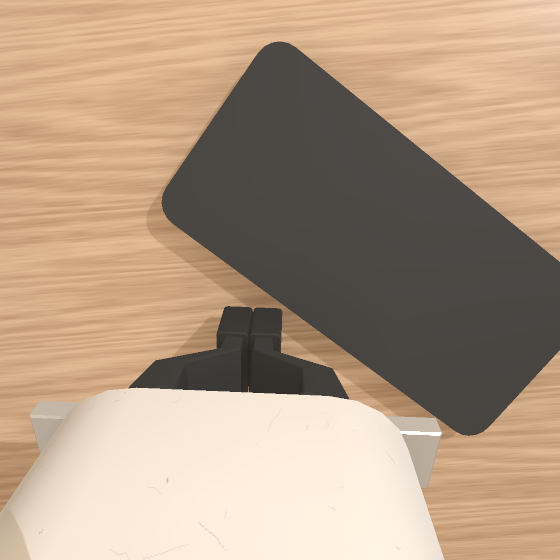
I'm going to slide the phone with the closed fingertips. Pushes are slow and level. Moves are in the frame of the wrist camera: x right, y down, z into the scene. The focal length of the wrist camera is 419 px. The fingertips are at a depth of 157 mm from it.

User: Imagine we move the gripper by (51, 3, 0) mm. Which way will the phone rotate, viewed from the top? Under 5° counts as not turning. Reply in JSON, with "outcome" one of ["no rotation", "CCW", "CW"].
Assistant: {"outcome": "CCW"}

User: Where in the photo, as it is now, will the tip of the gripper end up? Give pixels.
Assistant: (389, 343)

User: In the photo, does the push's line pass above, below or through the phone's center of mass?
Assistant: Below it
